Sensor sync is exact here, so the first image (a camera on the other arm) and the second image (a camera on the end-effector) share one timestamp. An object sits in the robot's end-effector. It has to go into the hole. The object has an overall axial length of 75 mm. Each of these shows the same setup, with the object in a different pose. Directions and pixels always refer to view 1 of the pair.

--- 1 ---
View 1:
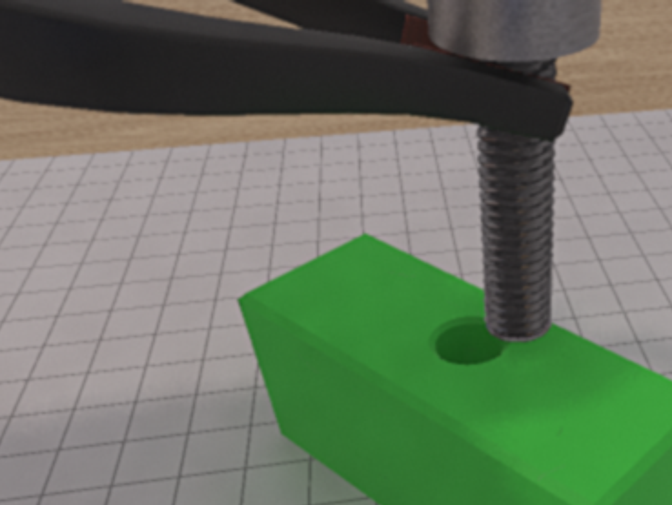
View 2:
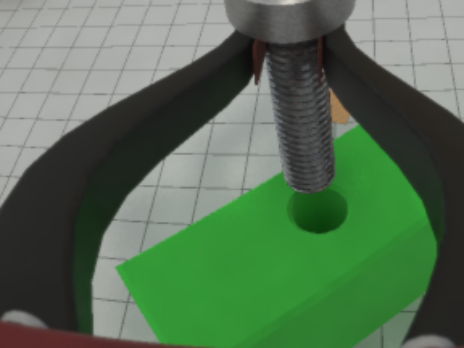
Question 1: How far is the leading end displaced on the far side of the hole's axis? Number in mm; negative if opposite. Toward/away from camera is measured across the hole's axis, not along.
4.8

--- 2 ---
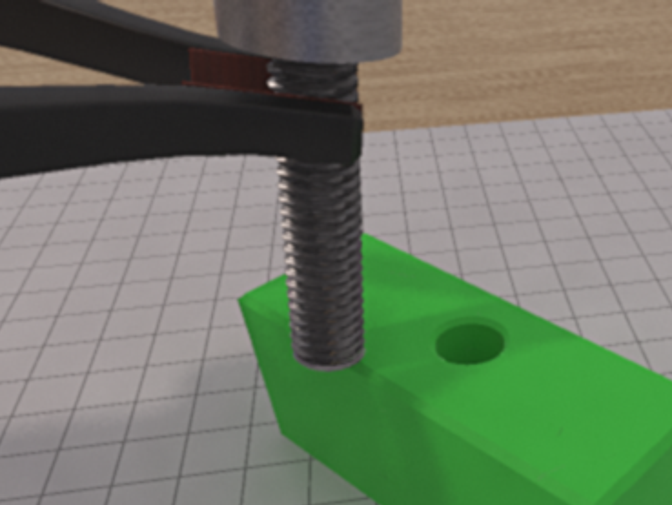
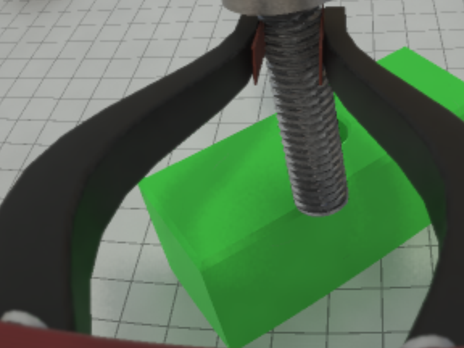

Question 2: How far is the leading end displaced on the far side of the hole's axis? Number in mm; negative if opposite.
-0.2

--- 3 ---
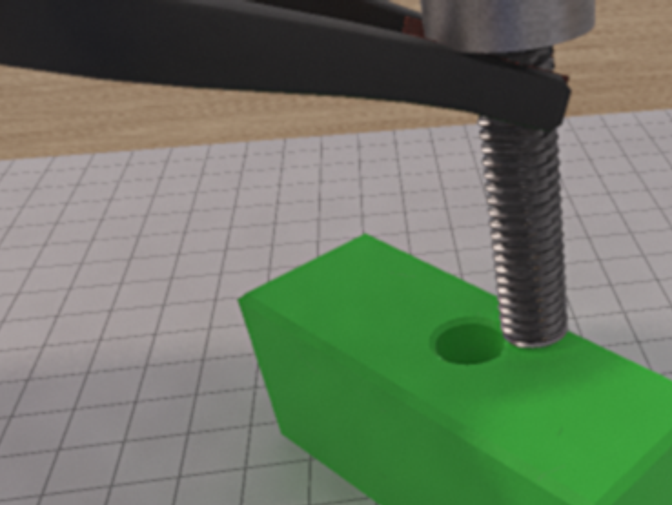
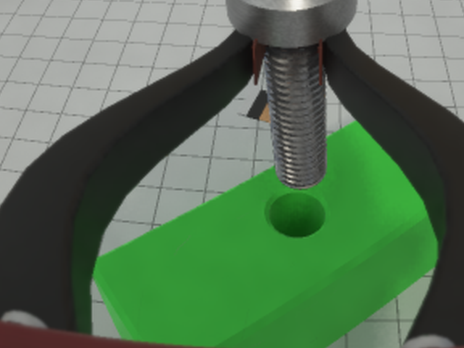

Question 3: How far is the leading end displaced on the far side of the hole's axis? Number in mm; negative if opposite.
1.3

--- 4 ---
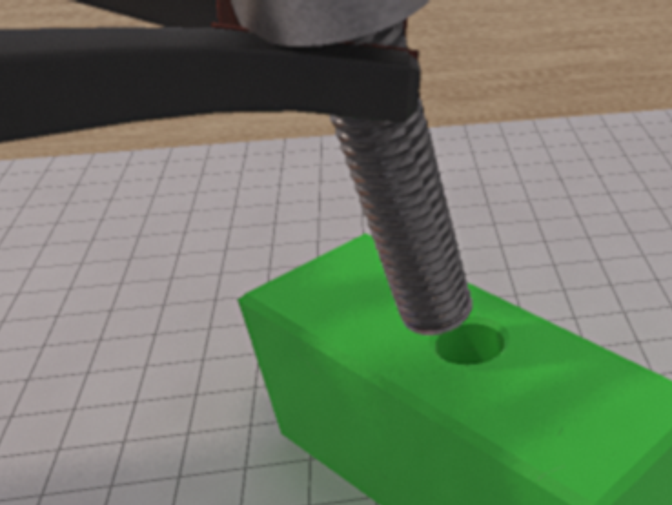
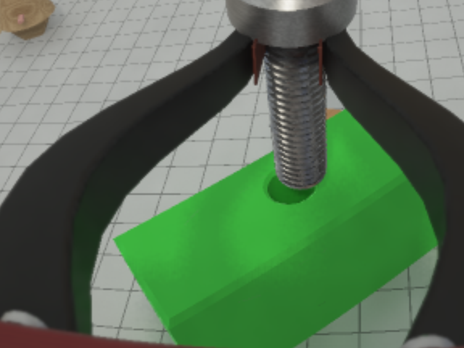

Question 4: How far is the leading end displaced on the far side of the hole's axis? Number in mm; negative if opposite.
-6.1
